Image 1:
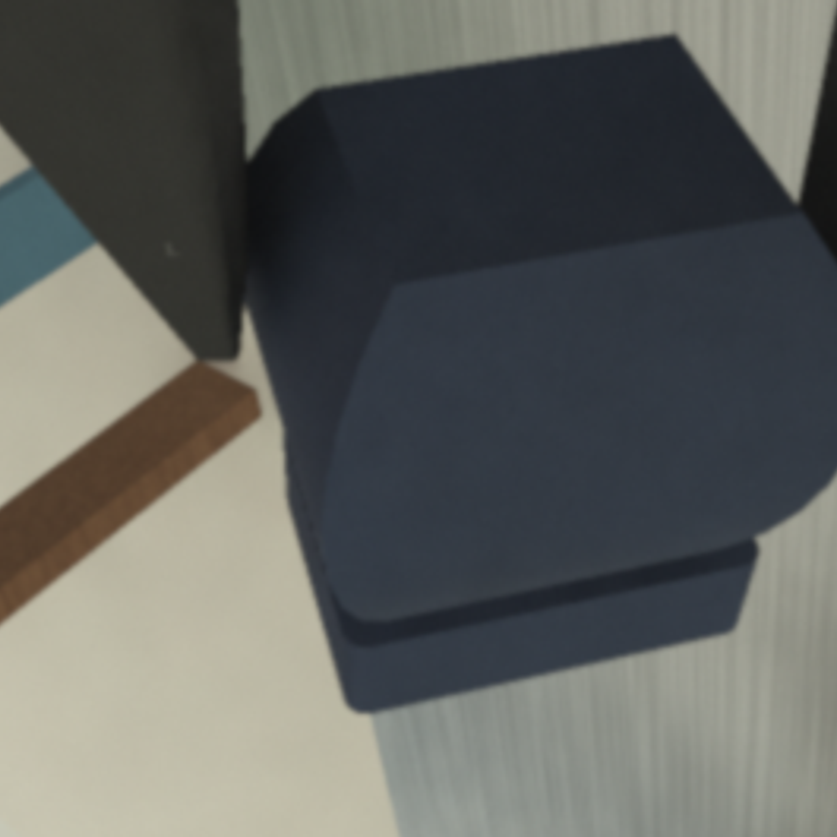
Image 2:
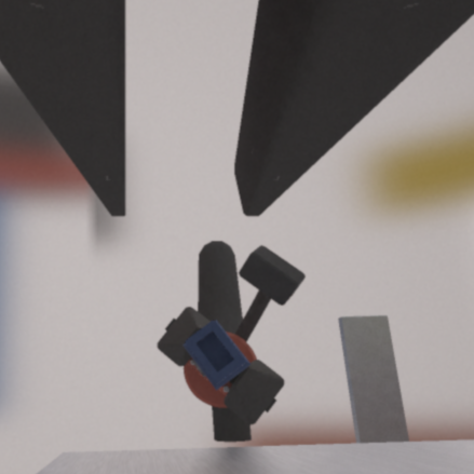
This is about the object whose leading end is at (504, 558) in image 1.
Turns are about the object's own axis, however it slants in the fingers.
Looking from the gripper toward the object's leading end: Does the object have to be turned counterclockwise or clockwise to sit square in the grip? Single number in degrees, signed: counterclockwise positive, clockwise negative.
-14
